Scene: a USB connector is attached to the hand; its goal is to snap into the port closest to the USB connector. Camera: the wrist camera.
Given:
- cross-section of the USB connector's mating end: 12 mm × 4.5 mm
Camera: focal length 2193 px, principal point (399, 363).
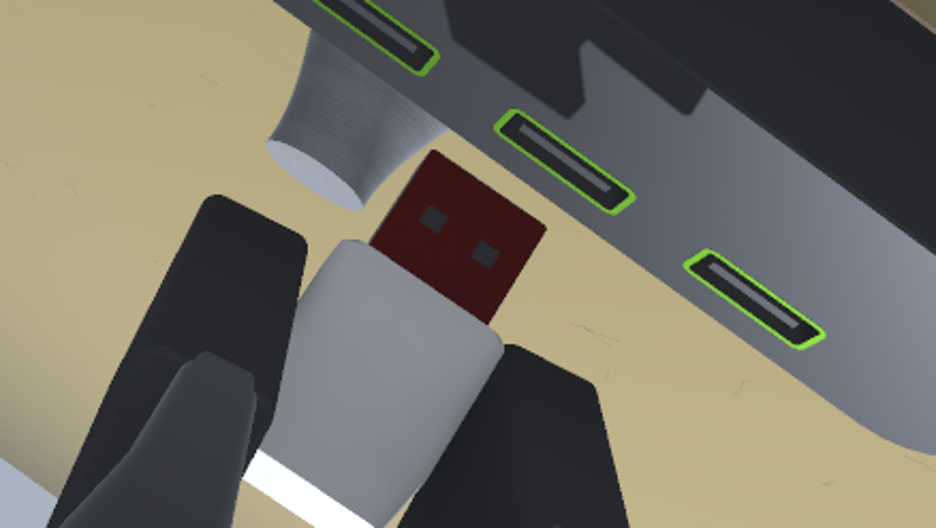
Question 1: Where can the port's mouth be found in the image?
(564, 162)
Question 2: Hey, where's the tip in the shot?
(483, 195)
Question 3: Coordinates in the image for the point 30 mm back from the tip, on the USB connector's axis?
(306, 474)
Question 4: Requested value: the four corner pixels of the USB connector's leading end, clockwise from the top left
(433, 146), (549, 226), (531, 244), (417, 165)
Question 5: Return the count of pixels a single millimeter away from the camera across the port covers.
5.4
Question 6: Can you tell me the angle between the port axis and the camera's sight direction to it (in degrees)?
61.8°
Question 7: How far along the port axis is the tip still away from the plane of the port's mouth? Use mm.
8 mm
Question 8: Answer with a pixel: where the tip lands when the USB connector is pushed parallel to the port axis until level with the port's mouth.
(528, 124)
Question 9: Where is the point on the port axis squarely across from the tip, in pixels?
(520, 232)
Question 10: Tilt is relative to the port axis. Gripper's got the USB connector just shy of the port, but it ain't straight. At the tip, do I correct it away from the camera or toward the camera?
Toward
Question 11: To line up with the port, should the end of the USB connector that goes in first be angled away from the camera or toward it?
toward
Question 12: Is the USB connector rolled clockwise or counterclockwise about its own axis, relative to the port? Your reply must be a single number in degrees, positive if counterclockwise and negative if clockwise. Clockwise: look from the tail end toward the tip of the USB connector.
2.5
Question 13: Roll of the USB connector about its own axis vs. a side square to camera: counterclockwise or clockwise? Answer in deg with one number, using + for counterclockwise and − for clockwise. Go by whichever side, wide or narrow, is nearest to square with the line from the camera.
-4.4
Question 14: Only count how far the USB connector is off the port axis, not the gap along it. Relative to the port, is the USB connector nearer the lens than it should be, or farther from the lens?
Nearer
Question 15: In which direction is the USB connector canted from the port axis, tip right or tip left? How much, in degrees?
Left, 0.2°
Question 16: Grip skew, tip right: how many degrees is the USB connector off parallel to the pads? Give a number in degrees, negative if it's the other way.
7.9
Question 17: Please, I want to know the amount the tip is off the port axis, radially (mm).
5 mm
